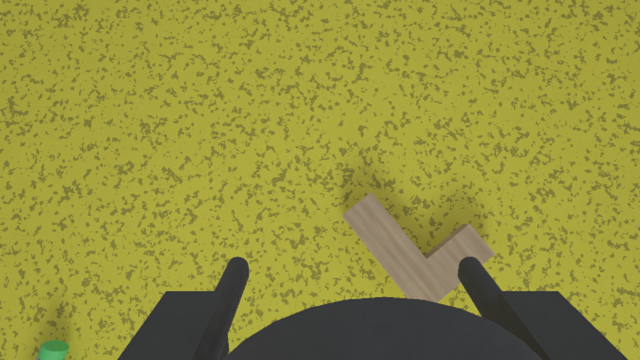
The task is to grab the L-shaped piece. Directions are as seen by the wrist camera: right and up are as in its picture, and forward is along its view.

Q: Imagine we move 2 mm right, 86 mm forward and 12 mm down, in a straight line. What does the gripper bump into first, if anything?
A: Nothing

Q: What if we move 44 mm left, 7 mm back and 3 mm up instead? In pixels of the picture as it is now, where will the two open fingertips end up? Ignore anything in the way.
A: (133, 266) and (351, 266)

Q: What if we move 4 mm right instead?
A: (258, 269) and (466, 269)
